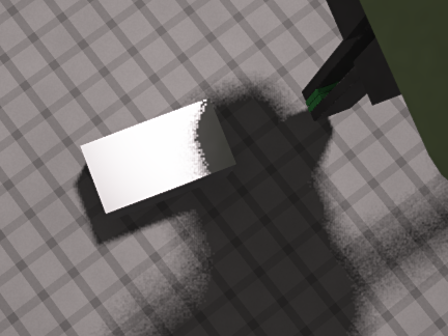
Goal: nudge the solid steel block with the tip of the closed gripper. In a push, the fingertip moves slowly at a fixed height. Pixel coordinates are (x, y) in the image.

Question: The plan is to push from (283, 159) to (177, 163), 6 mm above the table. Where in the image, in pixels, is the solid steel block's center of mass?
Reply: (157, 162)

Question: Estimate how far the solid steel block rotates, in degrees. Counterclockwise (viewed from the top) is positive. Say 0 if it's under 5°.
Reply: 0
